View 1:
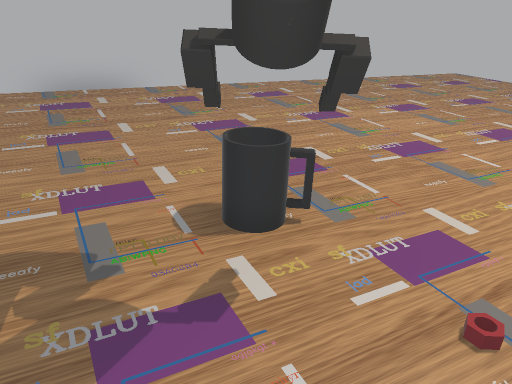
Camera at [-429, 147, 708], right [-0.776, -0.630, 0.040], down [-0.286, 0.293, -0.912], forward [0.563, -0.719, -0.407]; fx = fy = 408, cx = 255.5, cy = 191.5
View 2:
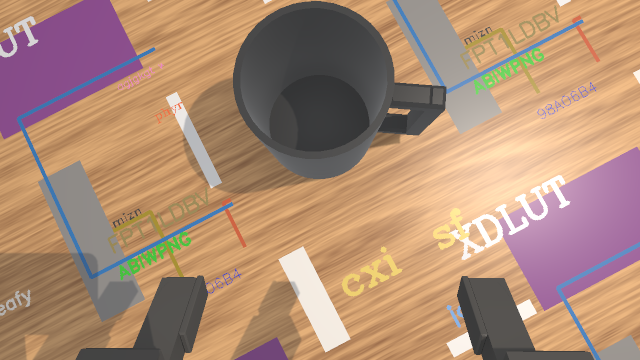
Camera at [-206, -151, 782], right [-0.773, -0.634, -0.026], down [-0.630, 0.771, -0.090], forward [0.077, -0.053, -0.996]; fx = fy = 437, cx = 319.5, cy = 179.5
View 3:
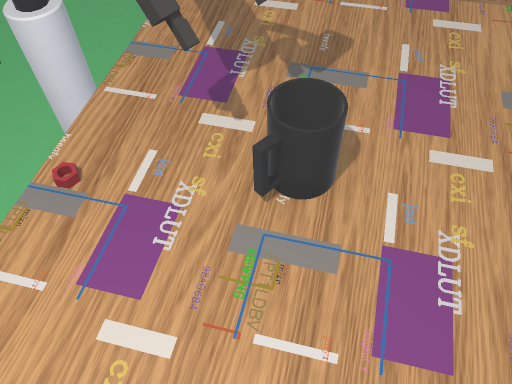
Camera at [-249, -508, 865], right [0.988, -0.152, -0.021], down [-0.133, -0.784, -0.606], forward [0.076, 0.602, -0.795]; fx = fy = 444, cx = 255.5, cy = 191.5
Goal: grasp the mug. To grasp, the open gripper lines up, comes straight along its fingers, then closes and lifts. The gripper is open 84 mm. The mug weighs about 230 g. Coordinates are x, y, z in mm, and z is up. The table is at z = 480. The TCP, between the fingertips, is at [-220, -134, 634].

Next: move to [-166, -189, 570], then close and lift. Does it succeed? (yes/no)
yes

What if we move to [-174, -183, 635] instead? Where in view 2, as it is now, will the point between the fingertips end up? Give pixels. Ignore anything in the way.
[317, 89]
